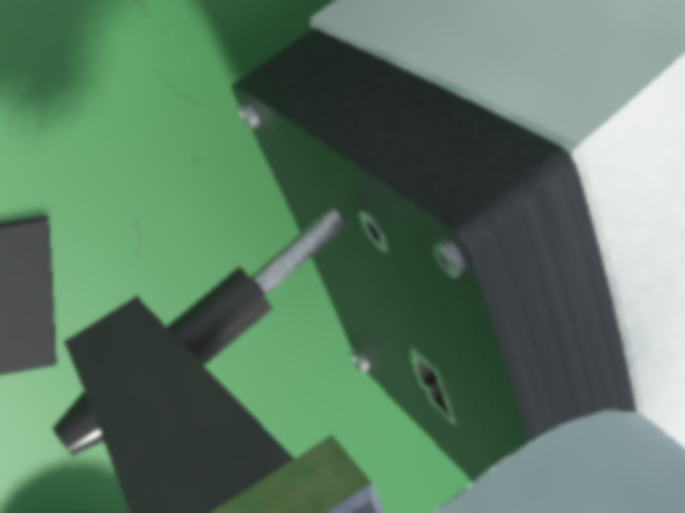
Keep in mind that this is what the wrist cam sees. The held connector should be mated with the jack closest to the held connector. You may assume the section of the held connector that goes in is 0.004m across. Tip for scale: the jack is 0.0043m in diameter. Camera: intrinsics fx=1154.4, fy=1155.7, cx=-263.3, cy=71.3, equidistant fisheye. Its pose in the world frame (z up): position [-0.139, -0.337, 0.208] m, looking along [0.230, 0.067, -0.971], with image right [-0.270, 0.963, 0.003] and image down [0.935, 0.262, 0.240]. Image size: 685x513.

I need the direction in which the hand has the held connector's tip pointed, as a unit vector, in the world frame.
[-0.84, 0.55, 0.00]
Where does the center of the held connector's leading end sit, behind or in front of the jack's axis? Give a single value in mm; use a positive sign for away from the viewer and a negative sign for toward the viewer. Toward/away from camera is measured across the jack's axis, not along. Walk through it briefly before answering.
Tip at (340, 213), jack at (373, 231)
Gap along the axis ≈ 1.8 mm
Pushed straight in, it lands at (349, 207)
Its miss has a component of 7.2 px away from the viewer
Scale that way ≈ 1.59 px/mm
Offset = 7.2 / 1.59 = 4.5 mm
So: 4.5
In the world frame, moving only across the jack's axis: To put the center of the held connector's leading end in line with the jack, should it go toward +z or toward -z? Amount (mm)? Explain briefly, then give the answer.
Move toward the bottom of the picture ≈ 5.3 mm, along [0.54, 0.62, 0.57]
Move away from the viewer ≈ -4.5 mm, along [0.37, 0.43, -0.82]
z: 5.3 × 0.57 + -4.5 × -0.82 = 6.7 mm
So: +z, 6.7 mm
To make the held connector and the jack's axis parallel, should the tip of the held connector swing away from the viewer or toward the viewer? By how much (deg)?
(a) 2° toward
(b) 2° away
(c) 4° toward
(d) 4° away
d
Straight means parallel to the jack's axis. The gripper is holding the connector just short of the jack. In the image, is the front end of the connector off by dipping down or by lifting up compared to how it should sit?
up
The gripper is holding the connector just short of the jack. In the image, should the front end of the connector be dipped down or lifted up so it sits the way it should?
down
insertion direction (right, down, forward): [0.83, -0.54, -0.13]
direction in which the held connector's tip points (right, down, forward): [0.75, -0.64, -0.15]
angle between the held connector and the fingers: 90°
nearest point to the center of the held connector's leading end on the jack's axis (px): (364, 238)
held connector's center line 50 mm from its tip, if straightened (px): (78, 387)
